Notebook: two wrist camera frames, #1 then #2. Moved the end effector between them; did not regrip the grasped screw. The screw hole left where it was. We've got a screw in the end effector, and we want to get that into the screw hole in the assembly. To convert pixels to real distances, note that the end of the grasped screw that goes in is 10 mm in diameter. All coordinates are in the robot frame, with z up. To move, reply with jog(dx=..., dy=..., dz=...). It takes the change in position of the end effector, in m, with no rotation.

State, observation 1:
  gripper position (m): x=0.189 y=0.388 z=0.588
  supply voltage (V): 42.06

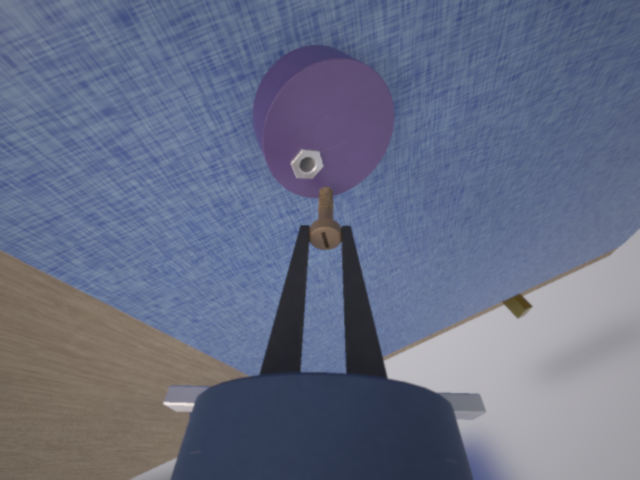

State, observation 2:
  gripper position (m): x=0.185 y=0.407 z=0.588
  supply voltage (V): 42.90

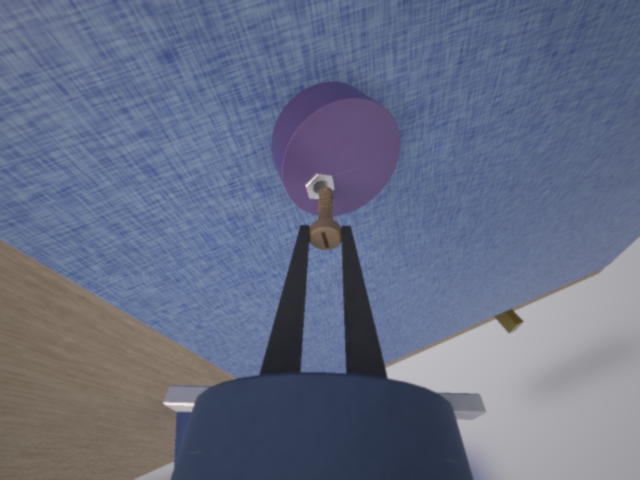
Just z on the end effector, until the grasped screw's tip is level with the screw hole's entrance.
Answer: jog(dx=0.000, dy=0.000, dz=-0.004)
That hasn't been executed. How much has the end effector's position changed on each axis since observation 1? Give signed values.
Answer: x=-0.004 y=0.019 z=0.000
